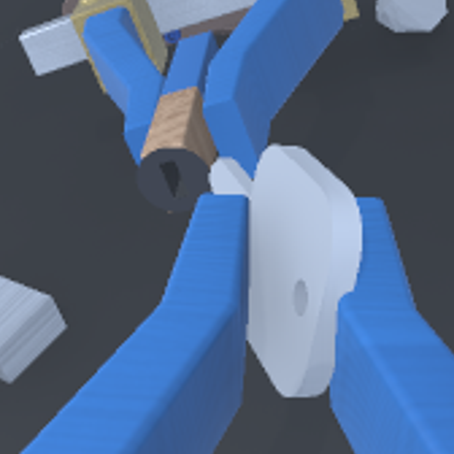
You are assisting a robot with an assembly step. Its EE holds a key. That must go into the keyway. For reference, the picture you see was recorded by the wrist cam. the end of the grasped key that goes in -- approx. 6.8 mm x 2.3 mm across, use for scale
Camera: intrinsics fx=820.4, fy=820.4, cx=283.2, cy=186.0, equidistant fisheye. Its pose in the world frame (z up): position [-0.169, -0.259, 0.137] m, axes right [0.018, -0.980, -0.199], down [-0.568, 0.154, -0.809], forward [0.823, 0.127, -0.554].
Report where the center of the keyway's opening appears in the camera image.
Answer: (174, 179)

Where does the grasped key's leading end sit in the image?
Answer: (217, 173)

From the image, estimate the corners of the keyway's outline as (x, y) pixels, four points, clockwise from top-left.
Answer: (158, 164), (174, 160), (189, 195), (174, 199)

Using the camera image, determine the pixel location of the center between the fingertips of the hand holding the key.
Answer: (290, 250)

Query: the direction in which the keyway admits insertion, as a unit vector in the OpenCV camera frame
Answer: [0.02, -0.55, 0.83]

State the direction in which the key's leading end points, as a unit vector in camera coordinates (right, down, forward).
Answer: [-0.33, -0.35, 0.87]

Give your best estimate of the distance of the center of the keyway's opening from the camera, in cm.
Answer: 13.6 cm

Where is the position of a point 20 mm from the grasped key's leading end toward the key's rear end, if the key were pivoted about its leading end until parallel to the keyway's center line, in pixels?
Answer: (204, 254)

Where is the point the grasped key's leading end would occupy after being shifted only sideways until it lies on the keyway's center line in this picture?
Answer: (167, 207)

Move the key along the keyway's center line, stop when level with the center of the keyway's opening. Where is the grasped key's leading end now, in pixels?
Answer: (222, 146)

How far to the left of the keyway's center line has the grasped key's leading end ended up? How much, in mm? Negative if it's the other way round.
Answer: -6

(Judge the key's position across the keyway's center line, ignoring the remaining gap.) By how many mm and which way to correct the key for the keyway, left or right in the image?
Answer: 6 mm left

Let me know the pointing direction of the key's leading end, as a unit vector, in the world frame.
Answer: [0.91, 0.38, -0.13]

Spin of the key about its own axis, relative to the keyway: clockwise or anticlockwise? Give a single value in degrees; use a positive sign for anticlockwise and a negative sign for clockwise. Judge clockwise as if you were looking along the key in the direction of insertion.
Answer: -30.2

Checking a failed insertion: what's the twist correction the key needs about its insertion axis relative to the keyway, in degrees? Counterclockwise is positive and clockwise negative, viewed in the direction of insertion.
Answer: 30.2°

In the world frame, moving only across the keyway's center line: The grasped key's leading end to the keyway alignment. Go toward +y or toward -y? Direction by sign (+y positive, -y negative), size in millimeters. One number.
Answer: 9

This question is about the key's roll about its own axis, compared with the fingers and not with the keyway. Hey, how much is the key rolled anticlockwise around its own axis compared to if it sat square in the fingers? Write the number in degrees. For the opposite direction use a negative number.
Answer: -9.9

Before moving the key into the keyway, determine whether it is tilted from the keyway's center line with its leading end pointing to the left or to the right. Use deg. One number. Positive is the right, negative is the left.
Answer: -17.5

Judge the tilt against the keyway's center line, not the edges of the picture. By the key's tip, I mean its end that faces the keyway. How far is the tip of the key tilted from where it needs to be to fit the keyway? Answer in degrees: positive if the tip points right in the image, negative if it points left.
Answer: -17.5°

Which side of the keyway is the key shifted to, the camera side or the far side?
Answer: The camera side, 8 mm.

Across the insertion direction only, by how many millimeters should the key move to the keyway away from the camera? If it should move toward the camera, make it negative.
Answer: +8 mm

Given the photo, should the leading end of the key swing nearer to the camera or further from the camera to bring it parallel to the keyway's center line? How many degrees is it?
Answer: 16.0 deg nearer

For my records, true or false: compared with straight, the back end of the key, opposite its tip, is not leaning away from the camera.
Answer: True

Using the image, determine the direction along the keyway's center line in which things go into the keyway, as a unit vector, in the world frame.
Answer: [1.00, 0.00, -0.02]

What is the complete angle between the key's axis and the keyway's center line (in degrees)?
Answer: 23.5
